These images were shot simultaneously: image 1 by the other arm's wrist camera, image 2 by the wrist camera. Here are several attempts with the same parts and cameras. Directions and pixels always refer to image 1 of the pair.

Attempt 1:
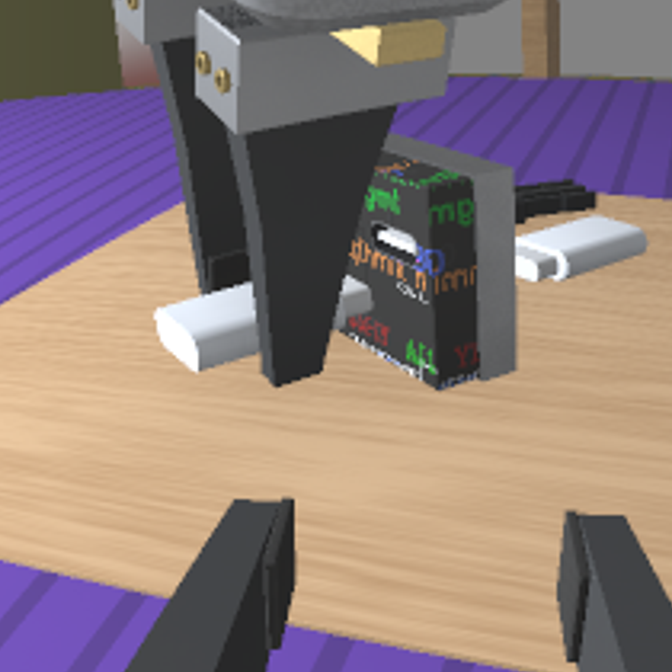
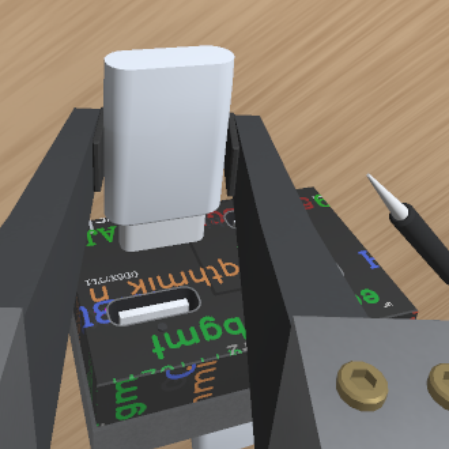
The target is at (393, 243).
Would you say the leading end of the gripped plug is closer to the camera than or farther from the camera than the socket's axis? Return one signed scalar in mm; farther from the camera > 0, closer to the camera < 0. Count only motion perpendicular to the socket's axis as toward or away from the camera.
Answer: 7.5
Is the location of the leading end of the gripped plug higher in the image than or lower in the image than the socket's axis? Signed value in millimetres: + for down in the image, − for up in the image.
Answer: 8.0

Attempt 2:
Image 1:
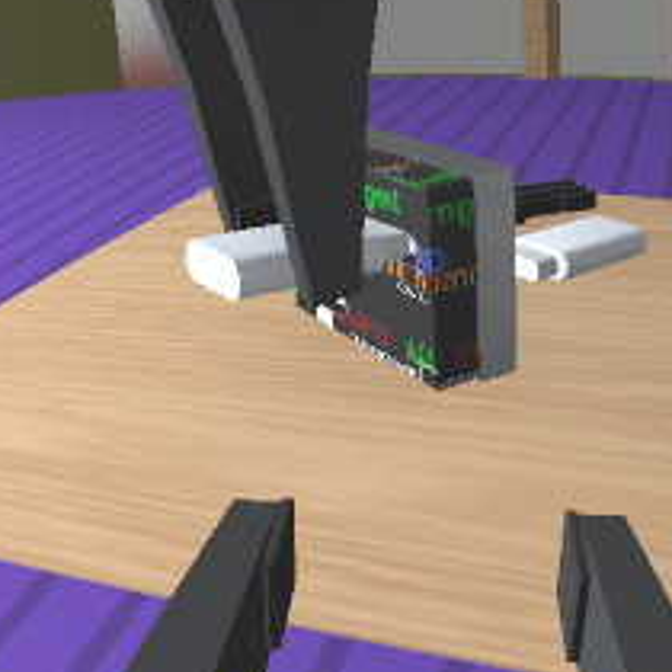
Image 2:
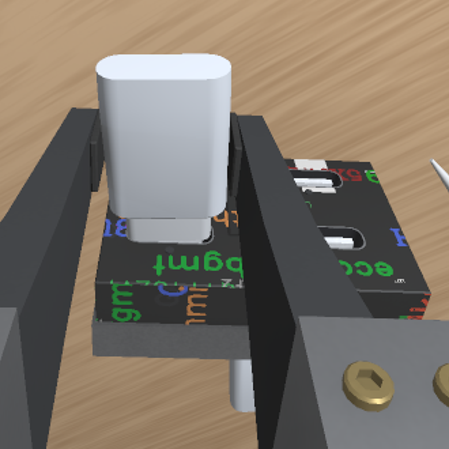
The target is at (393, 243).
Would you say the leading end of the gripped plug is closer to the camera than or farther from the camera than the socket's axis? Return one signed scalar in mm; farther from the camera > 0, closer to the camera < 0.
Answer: -1.0
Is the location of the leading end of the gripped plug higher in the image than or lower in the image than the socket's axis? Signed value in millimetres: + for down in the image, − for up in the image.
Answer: -1.8

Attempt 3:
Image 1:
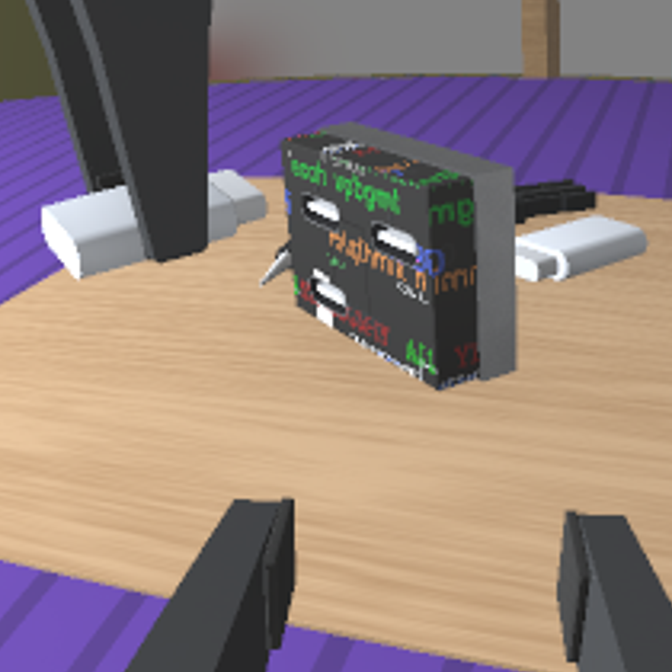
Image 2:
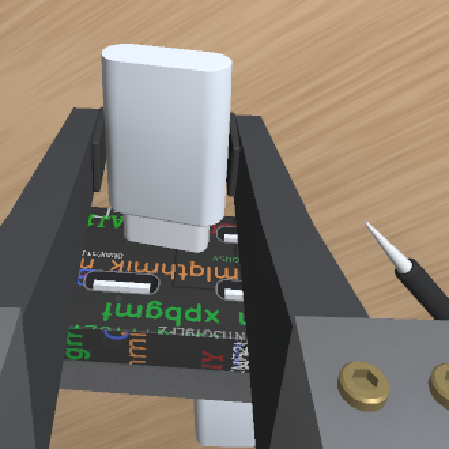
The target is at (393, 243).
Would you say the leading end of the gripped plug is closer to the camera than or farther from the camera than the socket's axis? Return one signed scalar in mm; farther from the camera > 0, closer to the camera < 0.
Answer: 6.7
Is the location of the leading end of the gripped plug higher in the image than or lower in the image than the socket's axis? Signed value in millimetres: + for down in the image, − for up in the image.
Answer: -19.1

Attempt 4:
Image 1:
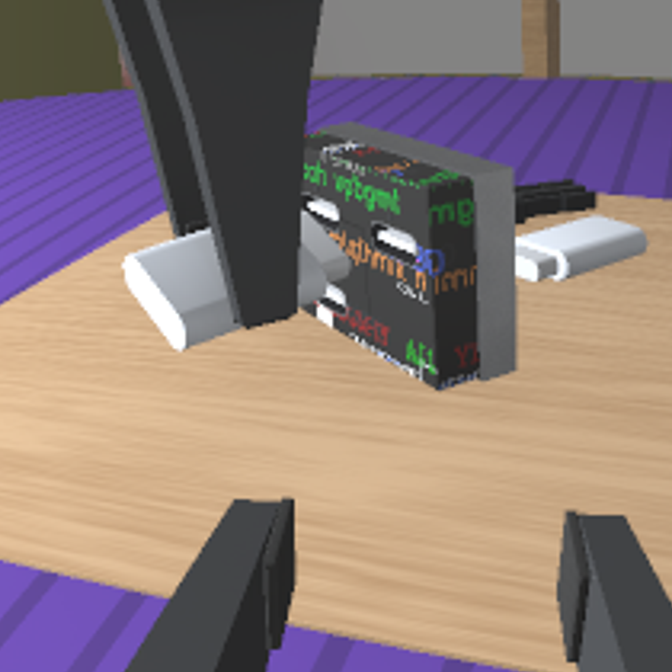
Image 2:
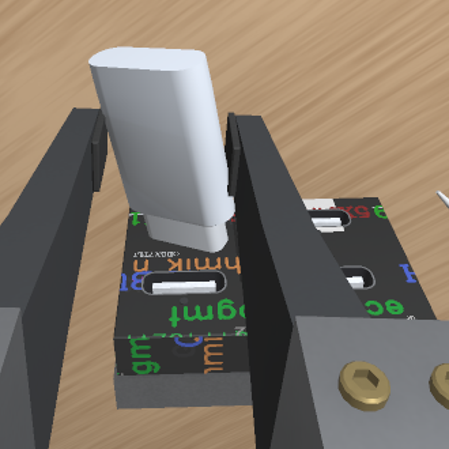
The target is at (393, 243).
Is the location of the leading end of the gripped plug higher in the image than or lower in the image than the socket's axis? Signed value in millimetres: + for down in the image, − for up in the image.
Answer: -3.7

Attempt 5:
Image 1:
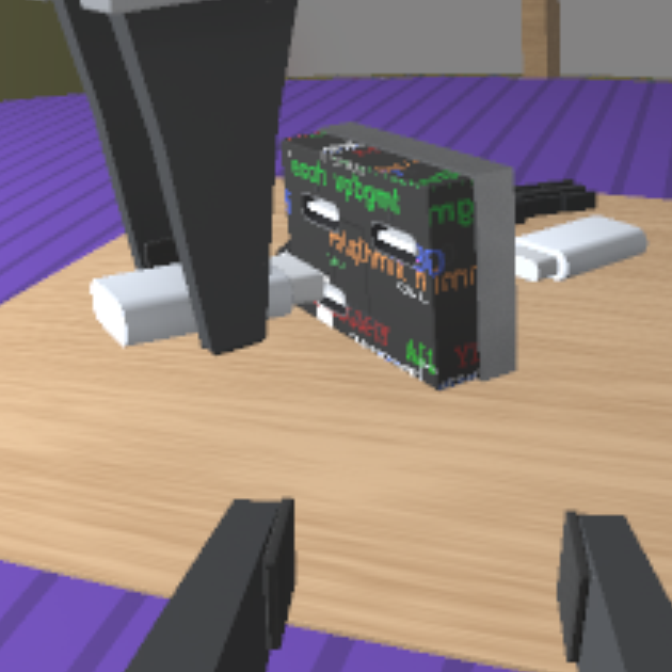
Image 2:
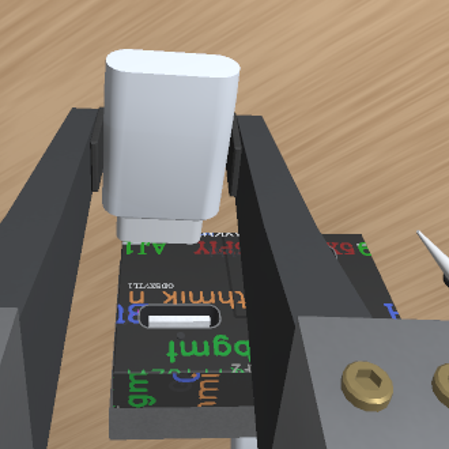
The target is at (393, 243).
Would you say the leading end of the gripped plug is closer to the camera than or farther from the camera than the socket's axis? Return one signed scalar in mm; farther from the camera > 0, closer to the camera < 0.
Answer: -5.7
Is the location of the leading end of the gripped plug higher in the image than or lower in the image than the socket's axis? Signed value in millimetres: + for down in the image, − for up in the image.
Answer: 2.2
